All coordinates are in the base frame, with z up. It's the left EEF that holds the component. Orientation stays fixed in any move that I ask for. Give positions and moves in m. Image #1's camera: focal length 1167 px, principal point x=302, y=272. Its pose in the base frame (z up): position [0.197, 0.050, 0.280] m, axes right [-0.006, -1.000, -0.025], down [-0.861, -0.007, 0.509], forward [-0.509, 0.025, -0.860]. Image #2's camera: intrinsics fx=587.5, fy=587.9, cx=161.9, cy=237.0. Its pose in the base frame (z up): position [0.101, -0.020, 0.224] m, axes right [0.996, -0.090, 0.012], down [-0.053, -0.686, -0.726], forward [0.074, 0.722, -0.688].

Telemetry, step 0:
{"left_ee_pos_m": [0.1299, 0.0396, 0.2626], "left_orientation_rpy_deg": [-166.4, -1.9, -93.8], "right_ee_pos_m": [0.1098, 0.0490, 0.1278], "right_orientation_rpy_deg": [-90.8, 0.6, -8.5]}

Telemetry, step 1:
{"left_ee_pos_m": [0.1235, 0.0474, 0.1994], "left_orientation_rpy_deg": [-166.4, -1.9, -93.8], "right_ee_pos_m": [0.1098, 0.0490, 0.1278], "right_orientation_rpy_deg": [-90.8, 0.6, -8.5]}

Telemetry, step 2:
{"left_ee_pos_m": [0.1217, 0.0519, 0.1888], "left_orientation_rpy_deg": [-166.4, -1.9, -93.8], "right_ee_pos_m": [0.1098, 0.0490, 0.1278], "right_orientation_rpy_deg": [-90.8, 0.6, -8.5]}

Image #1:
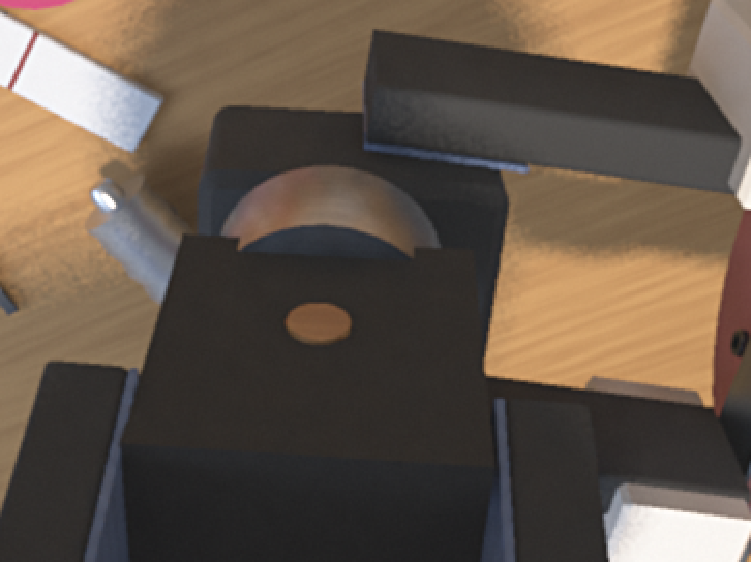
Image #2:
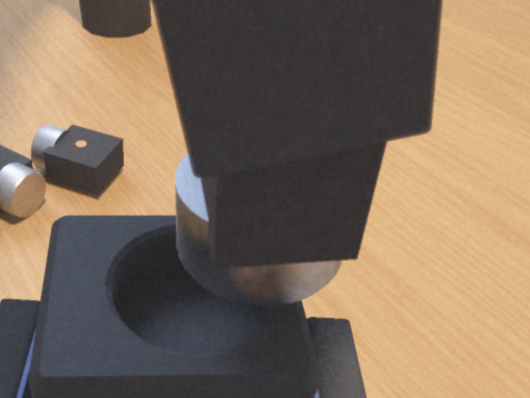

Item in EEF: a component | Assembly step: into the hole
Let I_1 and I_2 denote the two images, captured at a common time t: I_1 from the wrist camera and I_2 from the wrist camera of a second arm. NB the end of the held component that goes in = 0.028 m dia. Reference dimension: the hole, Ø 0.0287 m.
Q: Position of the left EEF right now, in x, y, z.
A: [0.1217, 0.0519, 0.1888]
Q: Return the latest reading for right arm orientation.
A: [-90.8, 0.6, -8.5]
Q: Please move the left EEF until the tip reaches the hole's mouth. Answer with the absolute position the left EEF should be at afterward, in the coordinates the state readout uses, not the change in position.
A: [0.1105, 0.0501, 0.1830]
